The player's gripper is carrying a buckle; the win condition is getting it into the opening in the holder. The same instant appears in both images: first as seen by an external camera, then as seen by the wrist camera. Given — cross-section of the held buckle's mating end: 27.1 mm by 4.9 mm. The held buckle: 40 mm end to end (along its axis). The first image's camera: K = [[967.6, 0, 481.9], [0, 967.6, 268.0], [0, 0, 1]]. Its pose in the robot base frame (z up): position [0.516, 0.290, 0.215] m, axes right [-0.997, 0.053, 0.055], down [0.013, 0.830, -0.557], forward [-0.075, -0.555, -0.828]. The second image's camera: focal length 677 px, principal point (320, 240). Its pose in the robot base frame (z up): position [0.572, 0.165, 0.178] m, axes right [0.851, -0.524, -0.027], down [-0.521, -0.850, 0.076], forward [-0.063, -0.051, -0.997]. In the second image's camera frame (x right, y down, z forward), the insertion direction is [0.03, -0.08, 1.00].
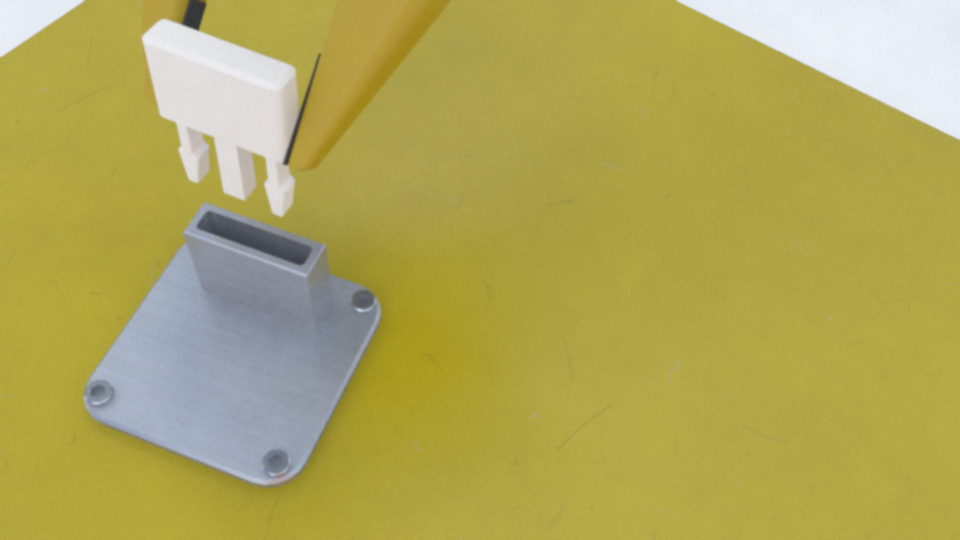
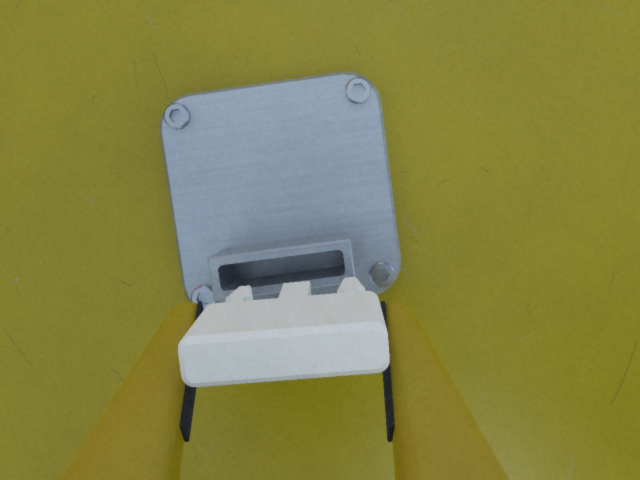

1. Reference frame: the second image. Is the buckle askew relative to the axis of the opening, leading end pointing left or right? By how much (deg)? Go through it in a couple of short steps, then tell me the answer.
Leading end at (298, 293)
30 mm back along its center line: (287, 336)
If it were straight, that would be at (287, 322)
The difference has a component of 0.7 px right
At about 6.19 px/mm, that's 0.7 / 6.19 = 0.1 mm
Its rear end leans asin(0.1 / 30) = 0° that way
Answer: 0°

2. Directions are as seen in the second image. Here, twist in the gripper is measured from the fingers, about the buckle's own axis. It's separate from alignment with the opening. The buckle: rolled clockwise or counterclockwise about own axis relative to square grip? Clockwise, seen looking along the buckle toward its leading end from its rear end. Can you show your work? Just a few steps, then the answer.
Across its leading end, its midline runs from (239, 298) to (357, 288)
Square in the fingers, that would run from (238, 292) to (357, 293)
So it's rolled about 5° counterclockwise
Answer: Counterclockwise

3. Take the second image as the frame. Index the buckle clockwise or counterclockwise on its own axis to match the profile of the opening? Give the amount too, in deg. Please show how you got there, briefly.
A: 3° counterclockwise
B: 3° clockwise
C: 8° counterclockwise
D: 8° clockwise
Across its leading end, its midline runs from (239, 298) to (357, 288)
Matched to the opening, that would run from (239, 300) to (357, 285)
So it's rolled about 3° clockwise
Answer: A

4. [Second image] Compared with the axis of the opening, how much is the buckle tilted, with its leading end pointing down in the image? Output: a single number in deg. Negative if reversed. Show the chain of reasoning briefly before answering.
Leading end at (298, 293)
30 mm back along its center line: (287, 336)
If it were straight, that would be at (287, 322)
The difference has a component of 14.1 px down in the image
At about 6.12 px/mm, that's 14.1 / 6.12 = 2.3 mm
Its rear end leans asin(2.3 / 30) = 4° that way, so its leading end points up in the image
Answer: -4

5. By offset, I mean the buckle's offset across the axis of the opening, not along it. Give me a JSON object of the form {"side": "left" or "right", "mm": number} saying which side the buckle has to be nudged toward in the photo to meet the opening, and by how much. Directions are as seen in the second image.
{"side": "left", "mm": 4.3}

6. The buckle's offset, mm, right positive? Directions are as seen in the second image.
4.3 mm

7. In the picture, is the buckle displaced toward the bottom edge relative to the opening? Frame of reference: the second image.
Yes

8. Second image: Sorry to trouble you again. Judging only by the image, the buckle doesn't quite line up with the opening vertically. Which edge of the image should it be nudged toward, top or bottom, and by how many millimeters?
Top, 3.3 mm
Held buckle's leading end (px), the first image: (240, 190)
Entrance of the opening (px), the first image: (254, 237)
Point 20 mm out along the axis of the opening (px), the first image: (241, 183)
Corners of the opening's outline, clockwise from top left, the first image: (207, 209), (314, 247), (302, 266), (194, 227)
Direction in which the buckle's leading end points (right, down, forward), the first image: [-0.09, 0.61, 0.79]
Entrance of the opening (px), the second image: (281, 270)
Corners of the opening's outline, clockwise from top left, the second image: (217, 265), (342, 249), (346, 275), (221, 291)
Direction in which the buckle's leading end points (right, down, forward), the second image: [0.02, -0.15, 0.99]
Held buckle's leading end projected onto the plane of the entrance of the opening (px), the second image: (301, 285)
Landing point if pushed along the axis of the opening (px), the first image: (247, 220)
